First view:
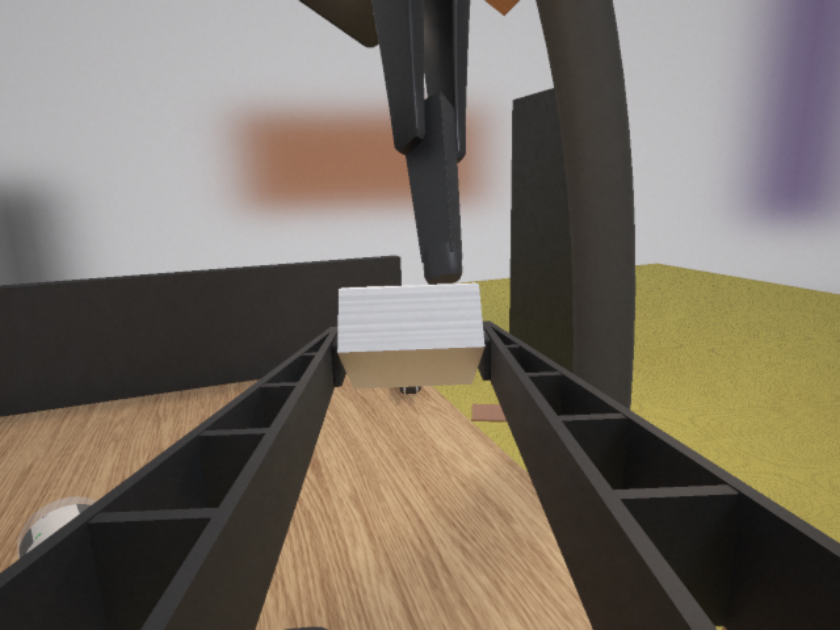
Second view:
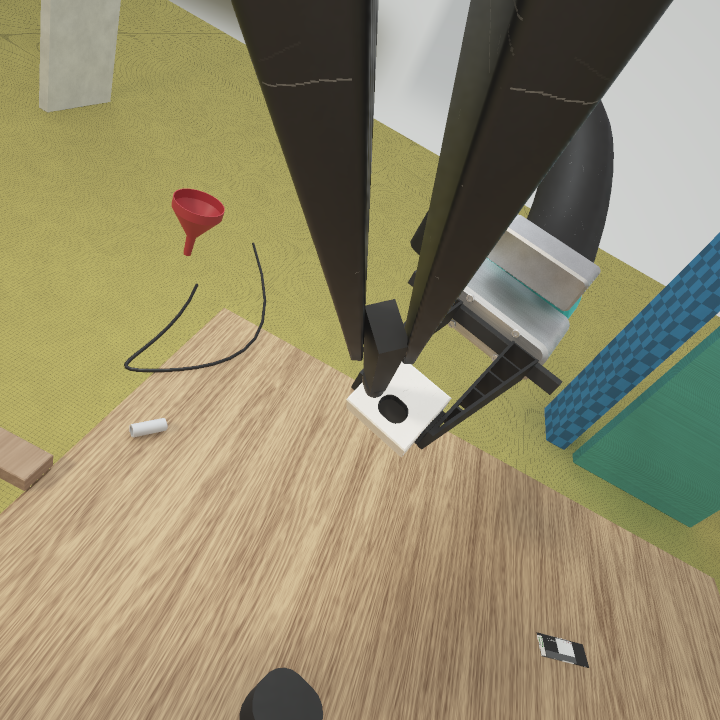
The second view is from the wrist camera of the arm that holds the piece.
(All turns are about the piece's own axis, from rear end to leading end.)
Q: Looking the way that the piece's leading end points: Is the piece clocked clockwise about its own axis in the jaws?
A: no
